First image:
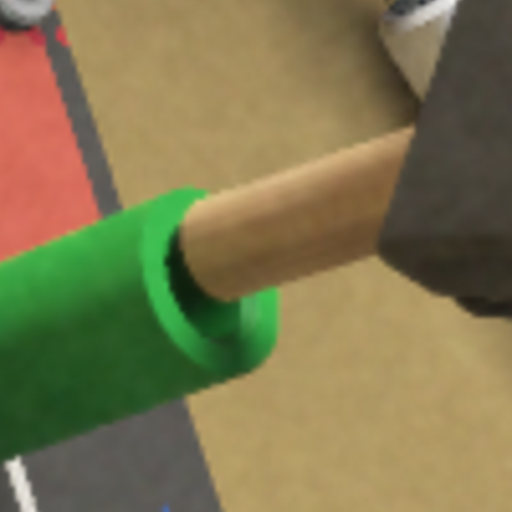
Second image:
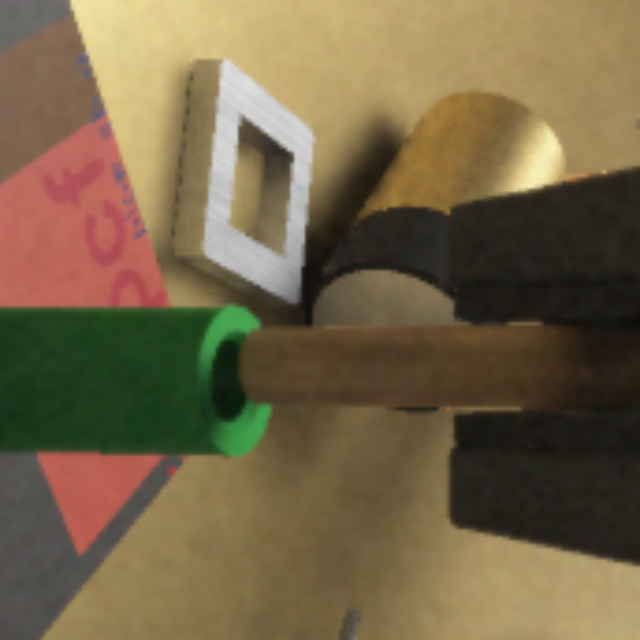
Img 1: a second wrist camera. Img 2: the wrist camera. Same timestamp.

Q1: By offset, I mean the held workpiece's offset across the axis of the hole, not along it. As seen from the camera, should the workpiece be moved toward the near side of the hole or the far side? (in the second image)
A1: near
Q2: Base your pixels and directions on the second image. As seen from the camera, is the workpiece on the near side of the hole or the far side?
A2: far
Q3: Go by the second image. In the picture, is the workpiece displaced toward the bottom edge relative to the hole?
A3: No
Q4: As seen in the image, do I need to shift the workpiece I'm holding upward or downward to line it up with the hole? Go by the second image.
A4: downward
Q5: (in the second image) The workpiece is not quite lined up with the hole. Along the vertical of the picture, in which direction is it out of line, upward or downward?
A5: Upward
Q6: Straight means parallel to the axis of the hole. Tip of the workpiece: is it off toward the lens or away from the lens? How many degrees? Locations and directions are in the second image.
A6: Away from the lens, 3.5°
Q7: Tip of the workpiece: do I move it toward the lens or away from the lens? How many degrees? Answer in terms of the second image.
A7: Toward the lens, 3.5°
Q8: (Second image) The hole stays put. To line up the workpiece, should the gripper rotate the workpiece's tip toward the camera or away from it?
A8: Rotate the tip 3.5° toward the camera.
